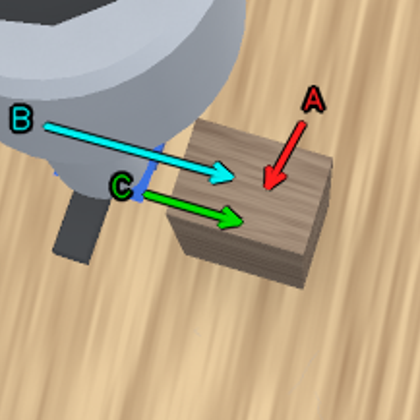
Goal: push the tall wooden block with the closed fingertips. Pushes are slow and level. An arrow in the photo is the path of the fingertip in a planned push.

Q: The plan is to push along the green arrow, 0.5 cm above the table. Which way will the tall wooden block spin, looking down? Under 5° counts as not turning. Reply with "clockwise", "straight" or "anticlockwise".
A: straight
